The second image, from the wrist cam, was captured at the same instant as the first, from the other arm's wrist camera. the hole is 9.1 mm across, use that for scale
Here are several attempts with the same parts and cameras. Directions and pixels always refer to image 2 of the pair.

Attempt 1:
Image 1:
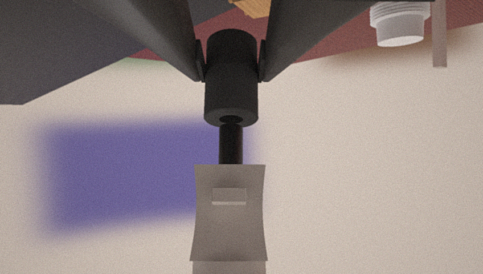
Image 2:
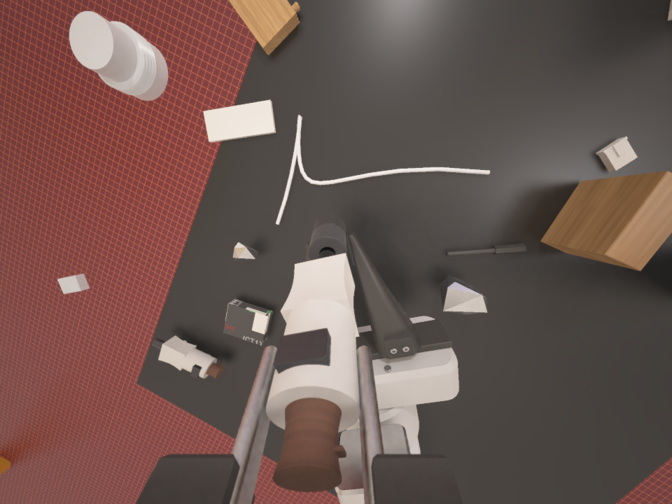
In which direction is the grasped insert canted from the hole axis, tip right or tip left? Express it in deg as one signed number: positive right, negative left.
0
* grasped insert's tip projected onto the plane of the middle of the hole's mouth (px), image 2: (327, 254)

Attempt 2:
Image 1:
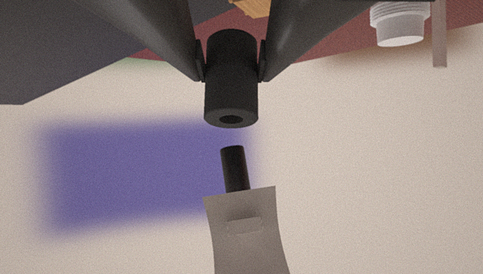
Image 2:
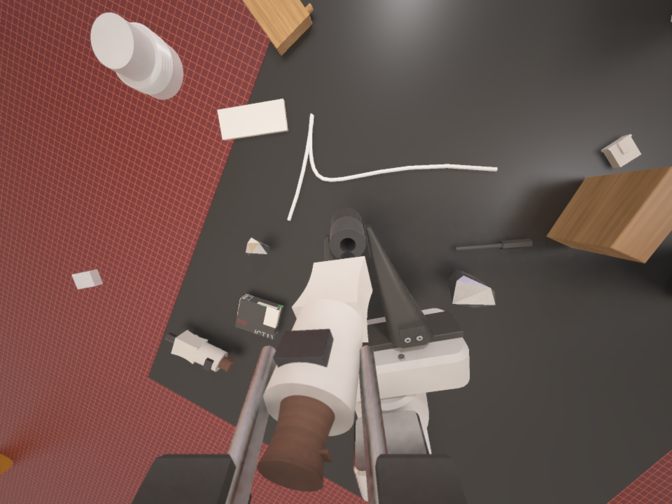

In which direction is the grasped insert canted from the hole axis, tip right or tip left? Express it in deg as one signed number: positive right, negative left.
9
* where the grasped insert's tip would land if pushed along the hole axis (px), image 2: (347, 247)

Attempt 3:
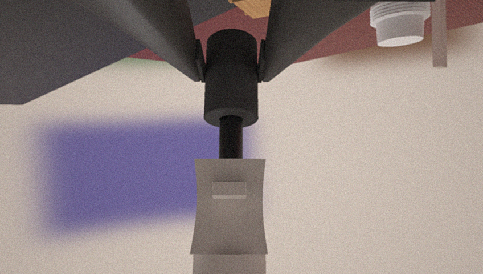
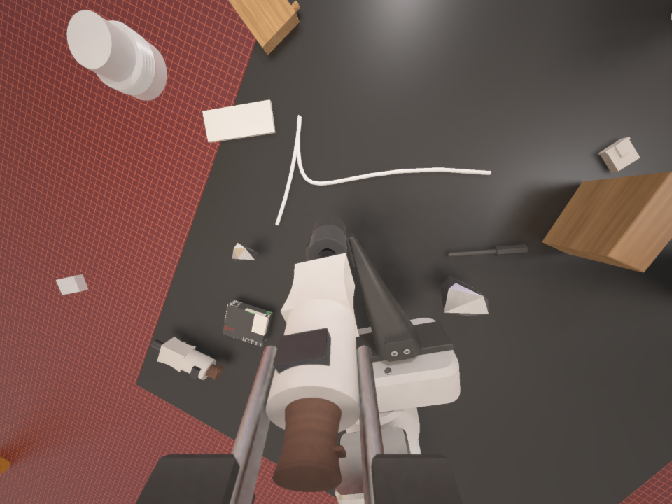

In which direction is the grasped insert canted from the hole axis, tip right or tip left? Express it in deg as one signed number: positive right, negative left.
0
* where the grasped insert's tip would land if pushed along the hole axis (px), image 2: (327, 256)

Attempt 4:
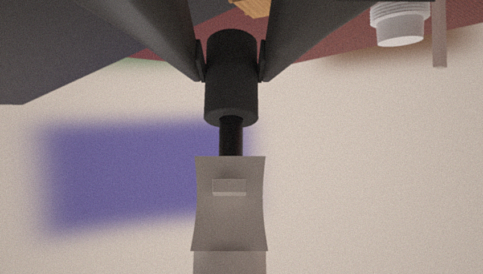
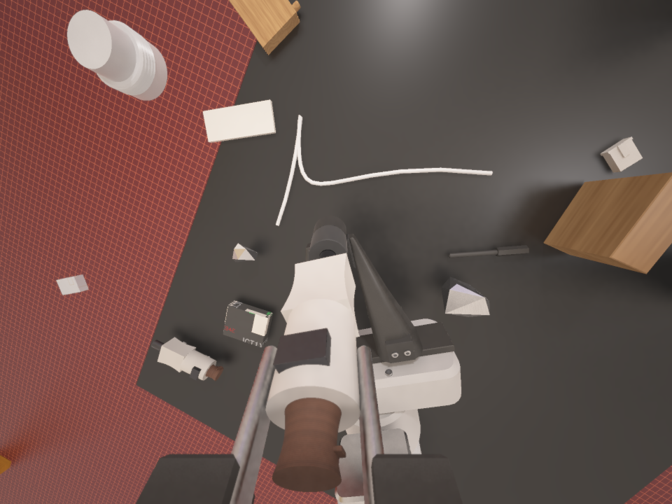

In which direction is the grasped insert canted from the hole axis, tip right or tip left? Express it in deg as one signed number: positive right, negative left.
0
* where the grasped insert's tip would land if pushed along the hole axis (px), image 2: (328, 256)
